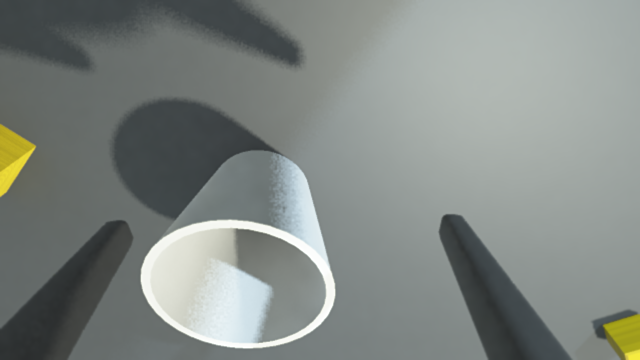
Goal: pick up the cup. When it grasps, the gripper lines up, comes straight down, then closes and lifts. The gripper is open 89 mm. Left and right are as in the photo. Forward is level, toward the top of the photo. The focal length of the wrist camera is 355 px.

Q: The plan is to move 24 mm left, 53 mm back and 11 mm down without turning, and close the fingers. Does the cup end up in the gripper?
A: No.
